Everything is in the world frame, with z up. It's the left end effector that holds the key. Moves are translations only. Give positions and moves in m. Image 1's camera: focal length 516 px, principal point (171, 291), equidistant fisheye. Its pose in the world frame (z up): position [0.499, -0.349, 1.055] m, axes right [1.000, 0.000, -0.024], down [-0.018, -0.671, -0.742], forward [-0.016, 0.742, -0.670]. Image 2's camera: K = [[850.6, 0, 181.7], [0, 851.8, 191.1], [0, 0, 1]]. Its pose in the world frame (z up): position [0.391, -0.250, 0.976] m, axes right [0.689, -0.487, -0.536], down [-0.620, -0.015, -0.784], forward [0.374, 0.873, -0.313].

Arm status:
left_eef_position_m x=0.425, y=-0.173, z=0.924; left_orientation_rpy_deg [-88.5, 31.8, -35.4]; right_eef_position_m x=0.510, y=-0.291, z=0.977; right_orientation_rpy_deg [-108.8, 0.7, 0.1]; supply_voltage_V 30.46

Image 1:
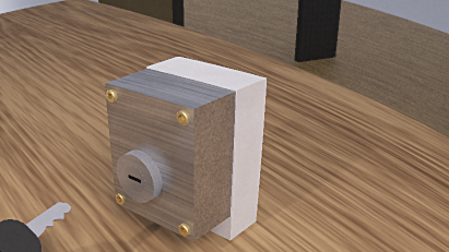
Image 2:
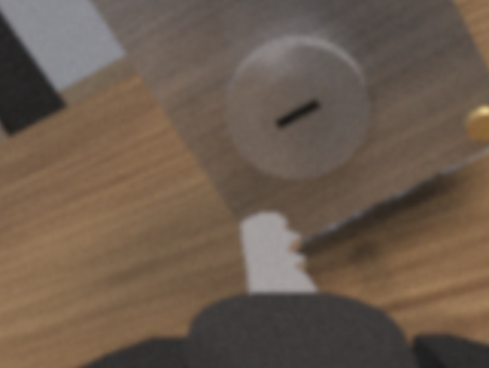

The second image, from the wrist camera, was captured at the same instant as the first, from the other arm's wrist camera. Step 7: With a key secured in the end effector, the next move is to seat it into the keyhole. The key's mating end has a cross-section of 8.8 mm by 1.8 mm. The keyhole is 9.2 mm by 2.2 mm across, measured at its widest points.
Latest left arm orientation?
[-88.5, 31.8, -35.4]
